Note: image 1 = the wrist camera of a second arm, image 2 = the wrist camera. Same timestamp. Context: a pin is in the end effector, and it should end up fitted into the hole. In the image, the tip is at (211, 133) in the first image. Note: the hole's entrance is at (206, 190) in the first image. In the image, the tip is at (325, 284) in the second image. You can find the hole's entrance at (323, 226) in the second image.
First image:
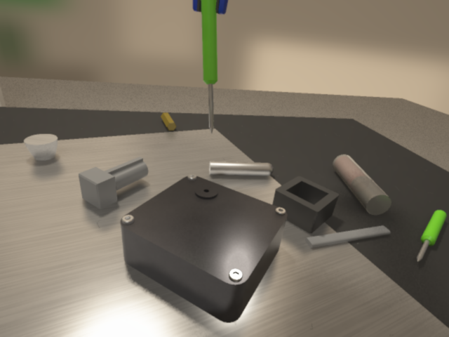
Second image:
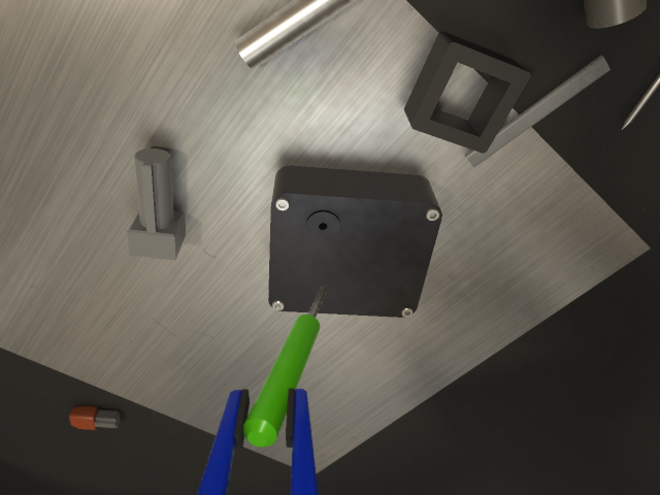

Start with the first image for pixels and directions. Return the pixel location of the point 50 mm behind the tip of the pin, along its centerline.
(209, 51)

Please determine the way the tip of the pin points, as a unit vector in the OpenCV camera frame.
[0.01, 0.98, 0.18]

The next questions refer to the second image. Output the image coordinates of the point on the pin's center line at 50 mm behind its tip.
(294, 354)

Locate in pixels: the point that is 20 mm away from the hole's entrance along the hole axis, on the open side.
(323, 250)

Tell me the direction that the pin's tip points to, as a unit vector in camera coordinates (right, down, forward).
[0.19, -0.37, 0.91]

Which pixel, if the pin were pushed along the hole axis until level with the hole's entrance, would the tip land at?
(324, 226)

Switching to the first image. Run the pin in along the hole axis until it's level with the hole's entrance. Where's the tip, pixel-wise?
(207, 190)

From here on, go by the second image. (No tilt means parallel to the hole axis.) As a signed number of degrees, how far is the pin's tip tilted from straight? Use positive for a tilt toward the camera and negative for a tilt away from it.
-14°

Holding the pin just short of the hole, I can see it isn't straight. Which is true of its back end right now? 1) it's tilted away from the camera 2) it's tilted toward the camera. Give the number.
2

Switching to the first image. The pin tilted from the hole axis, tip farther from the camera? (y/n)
no

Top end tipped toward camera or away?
away
